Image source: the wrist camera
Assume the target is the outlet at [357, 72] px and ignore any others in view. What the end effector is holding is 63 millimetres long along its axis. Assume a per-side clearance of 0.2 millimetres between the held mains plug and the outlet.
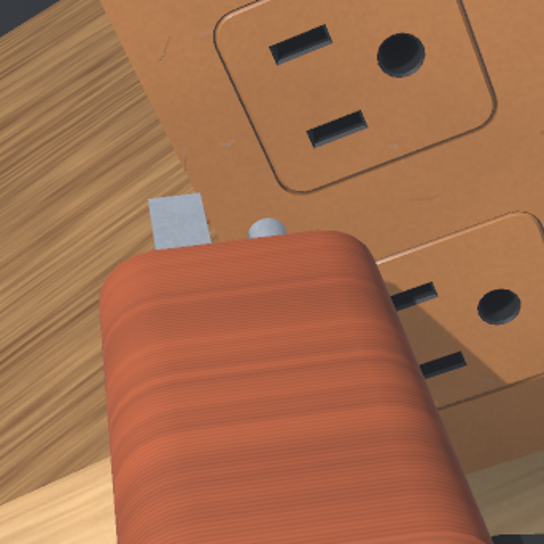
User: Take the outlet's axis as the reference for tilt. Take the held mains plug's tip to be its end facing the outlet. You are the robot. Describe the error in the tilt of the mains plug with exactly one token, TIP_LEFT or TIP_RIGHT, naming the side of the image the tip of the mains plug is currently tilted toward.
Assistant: TIP_LEFT
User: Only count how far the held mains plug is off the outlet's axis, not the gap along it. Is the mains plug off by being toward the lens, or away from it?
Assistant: Away from the lens, 14 mm.
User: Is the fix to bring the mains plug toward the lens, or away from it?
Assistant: Toward the lens, 14 mm.
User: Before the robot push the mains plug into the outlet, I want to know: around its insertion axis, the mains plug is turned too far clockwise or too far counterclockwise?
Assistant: Too far clockwise
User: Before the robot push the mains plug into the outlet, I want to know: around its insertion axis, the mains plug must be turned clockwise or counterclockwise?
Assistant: Counterclockwise
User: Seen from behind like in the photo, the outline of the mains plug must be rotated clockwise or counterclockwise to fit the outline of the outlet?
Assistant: counterclockwise
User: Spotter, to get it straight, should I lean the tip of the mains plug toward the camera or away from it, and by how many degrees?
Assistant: Away from the camera, 5°
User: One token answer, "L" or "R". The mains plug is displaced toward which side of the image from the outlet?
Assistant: L
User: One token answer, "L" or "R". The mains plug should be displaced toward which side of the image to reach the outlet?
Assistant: R
